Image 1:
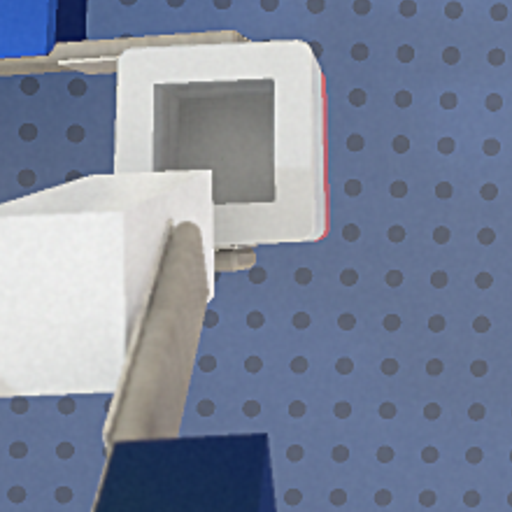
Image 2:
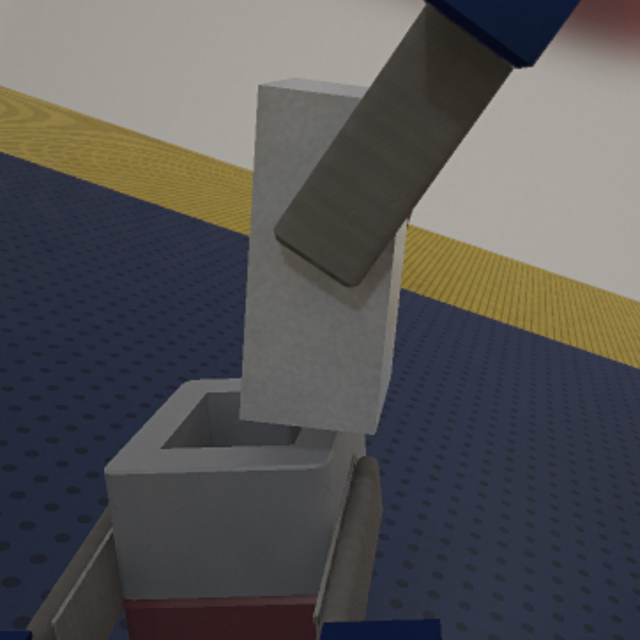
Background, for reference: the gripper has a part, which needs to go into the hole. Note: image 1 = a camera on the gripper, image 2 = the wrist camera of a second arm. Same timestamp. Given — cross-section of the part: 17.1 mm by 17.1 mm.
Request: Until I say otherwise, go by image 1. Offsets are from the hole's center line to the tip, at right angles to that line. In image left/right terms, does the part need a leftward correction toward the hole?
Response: No

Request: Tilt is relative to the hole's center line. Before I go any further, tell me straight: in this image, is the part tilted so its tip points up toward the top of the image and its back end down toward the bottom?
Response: Yes

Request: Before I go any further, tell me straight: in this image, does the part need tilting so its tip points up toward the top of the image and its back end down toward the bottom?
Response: No

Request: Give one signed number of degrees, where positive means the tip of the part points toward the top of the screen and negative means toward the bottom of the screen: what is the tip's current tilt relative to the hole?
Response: 9

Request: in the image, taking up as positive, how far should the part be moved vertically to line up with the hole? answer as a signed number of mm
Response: +13.3 mm
